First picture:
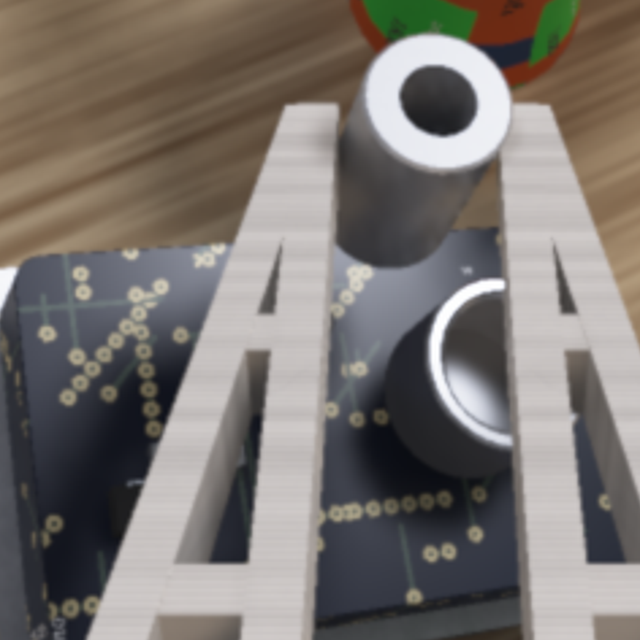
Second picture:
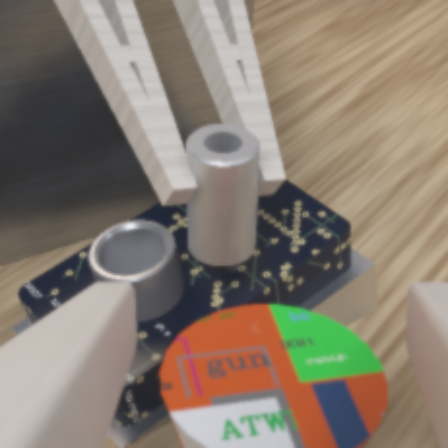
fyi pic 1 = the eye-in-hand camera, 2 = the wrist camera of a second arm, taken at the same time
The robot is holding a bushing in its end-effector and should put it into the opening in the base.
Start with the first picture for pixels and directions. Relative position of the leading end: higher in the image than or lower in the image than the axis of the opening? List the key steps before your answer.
Leading end at [385, 205], opening at [510, 361]
Gap along the axis ≈ 3.6 mm
Pushed straight in, it lands at [372, 220]
Its miss has a component of 123.6 px up in the image
Scale that way ≈ 10.03 px/mm
Offset = 123.6 / 10.03 = 12.3 mm
Final answer: higher

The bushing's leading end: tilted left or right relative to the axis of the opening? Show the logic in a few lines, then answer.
Leading end at [385, 205]
20 mm back along its center line: [432, 112]
If it were straight, that would be at [469, 116]
The difference has a component of 35.7 px left
At about 11.61 px/mm, that's 35.7 / 11.61 = 3.1 mm
Its rear end leans asin(3.1 / 20) = 9° that way, so its leading end points right
Final answer: right
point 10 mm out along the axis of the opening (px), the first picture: [556, 329]
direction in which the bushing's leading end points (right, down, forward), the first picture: [-0.21, 0.41, 0.89]
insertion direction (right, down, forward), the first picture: [-0.36, 0.40, 0.85]
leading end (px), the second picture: [221, 243]
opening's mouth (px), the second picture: [131, 248]
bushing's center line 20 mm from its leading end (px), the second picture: [222, 153]
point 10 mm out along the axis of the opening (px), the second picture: [120, 210]
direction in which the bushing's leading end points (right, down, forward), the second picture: [-0.04, 0.76, 0.65]
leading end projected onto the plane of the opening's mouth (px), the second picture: [224, 257]
